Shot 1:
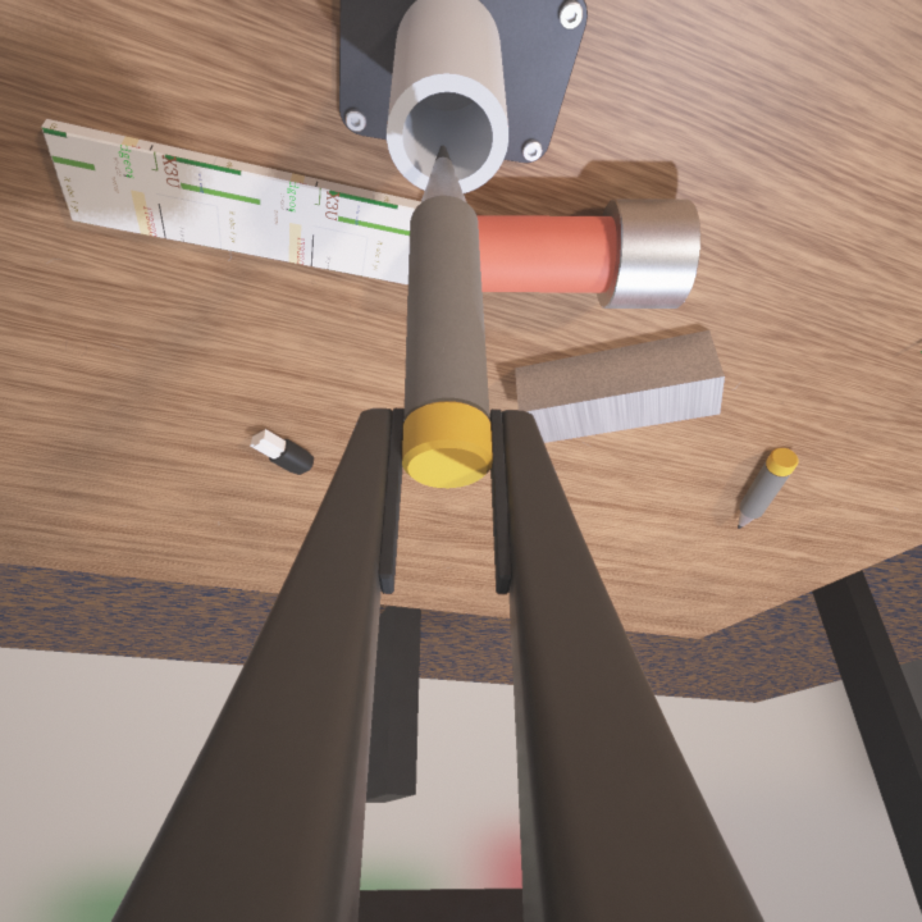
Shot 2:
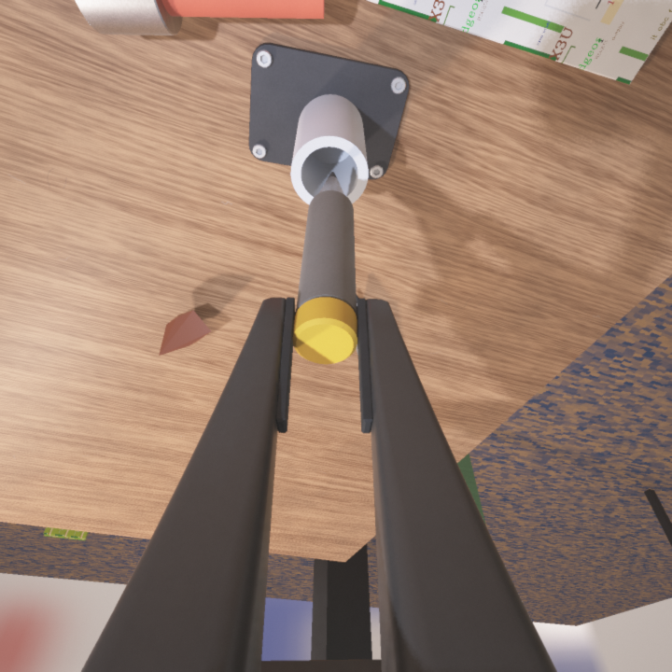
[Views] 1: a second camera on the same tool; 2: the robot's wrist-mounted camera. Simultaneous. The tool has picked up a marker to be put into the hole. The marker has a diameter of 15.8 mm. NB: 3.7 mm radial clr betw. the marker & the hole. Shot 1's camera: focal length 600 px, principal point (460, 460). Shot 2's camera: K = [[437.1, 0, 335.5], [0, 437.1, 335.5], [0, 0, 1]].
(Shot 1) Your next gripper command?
It's lined up and straight, so push it straight in.
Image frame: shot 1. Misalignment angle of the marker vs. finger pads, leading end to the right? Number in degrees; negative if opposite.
-1
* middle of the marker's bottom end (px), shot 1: (442, 148)
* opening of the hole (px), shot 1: (447, 139)
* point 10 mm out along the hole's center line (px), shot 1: (447, 161)
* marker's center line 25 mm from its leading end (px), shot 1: (443, 210)
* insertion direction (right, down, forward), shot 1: [-0.01, -0.84, 0.54]
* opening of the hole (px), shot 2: (329, 175)
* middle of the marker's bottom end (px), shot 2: (332, 173)
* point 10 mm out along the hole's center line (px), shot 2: (329, 187)
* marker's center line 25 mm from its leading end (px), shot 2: (331, 204)
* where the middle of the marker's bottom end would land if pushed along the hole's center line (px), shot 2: (332, 172)
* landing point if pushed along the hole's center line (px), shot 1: (442, 145)
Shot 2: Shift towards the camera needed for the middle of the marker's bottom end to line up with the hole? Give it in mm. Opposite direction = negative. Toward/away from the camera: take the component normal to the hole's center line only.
-1.5
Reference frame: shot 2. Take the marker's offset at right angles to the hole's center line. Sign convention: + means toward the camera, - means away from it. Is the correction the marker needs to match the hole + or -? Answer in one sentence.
The correction is -.
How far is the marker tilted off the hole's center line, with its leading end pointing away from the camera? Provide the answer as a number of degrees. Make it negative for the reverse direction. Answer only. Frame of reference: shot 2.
1
